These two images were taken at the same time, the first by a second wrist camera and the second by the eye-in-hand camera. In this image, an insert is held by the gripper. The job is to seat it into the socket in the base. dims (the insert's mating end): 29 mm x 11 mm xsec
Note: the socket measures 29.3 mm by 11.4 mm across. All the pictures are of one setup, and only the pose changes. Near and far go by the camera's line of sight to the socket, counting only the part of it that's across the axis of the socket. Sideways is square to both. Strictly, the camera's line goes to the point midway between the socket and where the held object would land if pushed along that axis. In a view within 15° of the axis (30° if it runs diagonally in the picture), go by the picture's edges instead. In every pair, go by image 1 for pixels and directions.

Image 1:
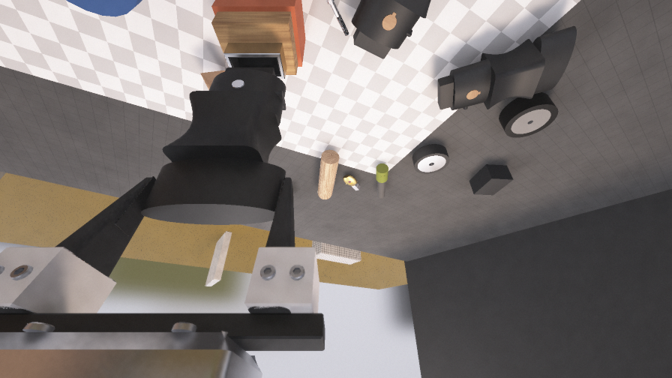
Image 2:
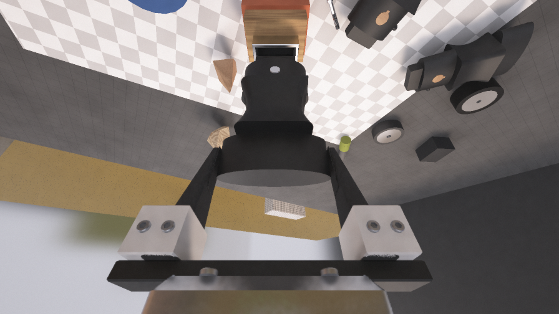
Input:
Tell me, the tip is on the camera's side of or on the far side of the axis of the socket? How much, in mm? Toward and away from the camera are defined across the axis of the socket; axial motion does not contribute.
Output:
0 mm
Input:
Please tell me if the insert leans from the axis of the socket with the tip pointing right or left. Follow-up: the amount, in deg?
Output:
0°
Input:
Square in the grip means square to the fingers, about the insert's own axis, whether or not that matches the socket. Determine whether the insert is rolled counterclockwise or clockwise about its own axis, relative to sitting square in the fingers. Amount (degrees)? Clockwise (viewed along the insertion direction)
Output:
0°
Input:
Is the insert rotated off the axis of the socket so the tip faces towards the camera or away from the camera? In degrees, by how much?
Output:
0°
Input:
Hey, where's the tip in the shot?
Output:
(253,75)

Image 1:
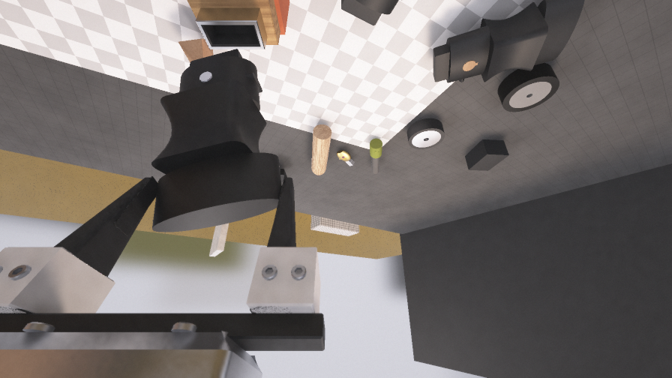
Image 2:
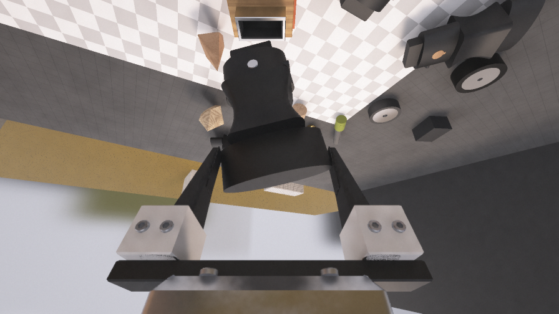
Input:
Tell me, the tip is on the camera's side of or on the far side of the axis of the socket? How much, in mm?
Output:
far side, 8 mm
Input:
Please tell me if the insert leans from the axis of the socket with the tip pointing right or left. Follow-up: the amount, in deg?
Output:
left, 9°
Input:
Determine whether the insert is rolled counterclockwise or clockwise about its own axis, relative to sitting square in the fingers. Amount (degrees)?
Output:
counterclockwise, 8°
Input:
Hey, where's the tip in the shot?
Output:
(219,62)
